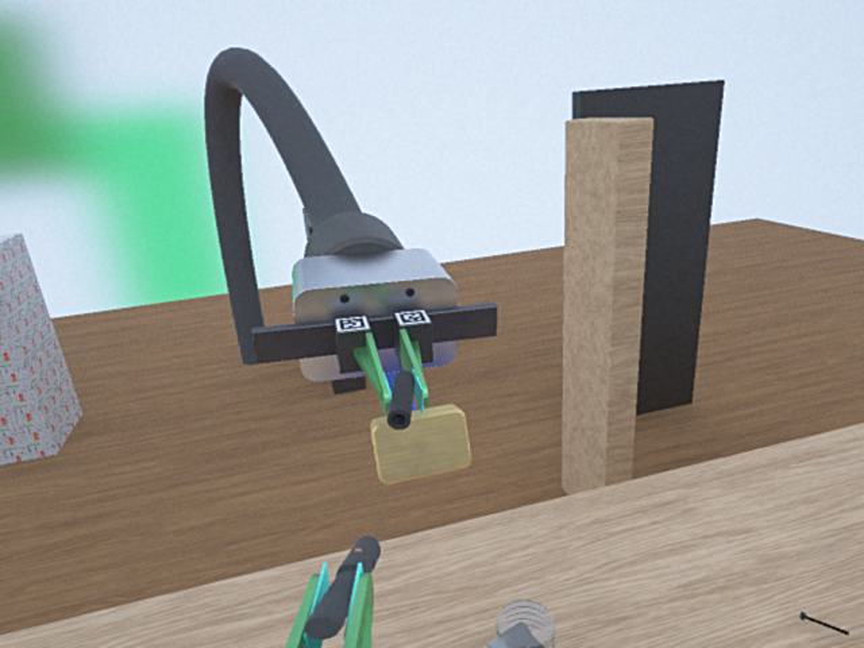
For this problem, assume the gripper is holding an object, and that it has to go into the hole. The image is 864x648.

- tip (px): (370, 544)
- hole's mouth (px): (398, 420)
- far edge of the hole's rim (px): (397, 426)
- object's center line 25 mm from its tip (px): (356, 569)
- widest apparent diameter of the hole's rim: 15 px
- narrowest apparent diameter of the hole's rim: 13 px
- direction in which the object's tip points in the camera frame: [0.04, 0.13, 0.99]

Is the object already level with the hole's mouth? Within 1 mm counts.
no
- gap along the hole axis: 59.5 mm
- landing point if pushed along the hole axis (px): (389, 429)
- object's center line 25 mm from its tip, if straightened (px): (358, 619)

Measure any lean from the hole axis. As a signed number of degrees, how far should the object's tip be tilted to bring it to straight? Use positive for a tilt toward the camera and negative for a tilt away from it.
+31.0°

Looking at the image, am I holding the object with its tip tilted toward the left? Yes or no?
No

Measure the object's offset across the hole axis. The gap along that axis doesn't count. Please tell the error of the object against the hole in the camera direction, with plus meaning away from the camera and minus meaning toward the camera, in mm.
+5.0 mm

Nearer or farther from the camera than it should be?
farther
